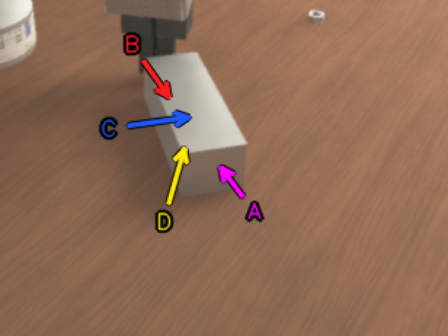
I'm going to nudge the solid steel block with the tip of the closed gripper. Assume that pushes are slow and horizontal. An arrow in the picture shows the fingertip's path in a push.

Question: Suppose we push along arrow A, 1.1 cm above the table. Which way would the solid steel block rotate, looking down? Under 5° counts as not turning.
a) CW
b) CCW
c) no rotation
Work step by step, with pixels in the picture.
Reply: The push goes from (242, 195) to (221, 167).
In the picture, it goes mostly up.
The center of mass is at (189, 118). Projected to the push's height, it's at (189, 125).
The push's line passes through the center of mass.
Pushing up, through the center of mass, slides it with almost no turn.
Answer: c
